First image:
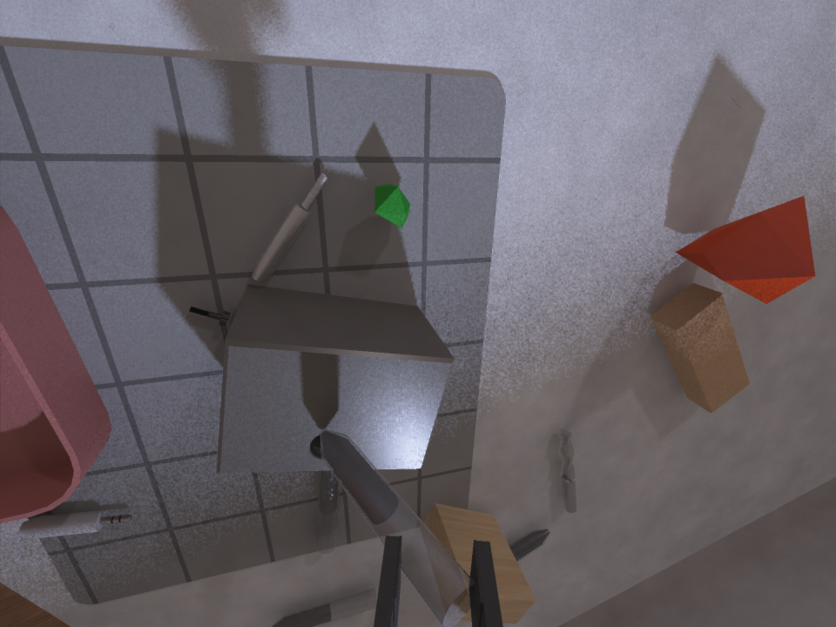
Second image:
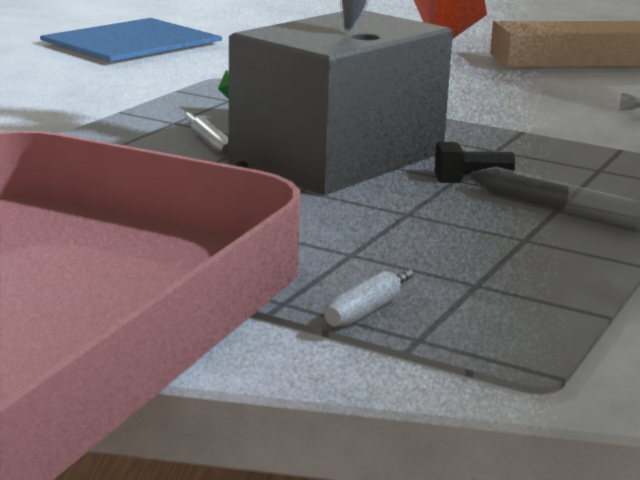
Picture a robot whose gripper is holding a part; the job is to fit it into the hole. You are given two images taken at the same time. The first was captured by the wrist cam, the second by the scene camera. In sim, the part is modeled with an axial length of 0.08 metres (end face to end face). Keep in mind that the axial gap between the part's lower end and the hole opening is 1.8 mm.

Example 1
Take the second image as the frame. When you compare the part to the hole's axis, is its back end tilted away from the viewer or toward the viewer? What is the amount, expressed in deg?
20° away
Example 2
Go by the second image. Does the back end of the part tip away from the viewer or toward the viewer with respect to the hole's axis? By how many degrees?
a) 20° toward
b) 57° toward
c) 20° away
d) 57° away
c
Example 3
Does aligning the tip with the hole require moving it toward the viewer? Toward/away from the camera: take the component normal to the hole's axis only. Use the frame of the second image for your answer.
yes
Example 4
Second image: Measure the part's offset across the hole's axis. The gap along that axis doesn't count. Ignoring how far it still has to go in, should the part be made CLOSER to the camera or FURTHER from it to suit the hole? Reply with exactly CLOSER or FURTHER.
CLOSER
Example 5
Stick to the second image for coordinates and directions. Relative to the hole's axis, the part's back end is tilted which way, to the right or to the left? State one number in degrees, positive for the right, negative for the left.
10
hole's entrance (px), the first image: (326, 446)
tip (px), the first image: (323, 432)
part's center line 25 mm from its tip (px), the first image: (354, 471)
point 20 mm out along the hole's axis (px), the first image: (328, 484)
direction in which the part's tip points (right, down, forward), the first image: [-0.62, -0.33, 0.72]
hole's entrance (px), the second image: (365, 36)
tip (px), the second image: (347, 30)
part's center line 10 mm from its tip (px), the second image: (352, 8)
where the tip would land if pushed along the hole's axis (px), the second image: (347, 34)
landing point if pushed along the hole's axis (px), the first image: (323, 429)
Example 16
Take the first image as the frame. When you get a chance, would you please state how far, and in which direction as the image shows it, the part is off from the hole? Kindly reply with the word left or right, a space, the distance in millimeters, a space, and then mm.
left 0.6 mm
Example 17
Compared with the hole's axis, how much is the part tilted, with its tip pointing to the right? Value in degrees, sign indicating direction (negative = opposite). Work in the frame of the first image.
-23
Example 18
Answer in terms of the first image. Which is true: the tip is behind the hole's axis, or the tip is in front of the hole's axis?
in front
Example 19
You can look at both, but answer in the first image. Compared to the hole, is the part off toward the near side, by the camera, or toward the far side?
Toward the near side, 8.9 mm.
